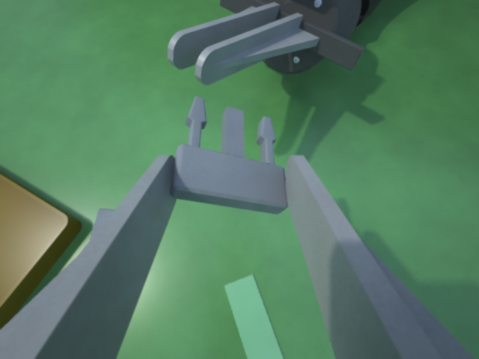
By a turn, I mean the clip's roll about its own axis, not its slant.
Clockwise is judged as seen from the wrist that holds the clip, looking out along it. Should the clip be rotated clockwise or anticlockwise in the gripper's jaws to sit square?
Anticlockwise
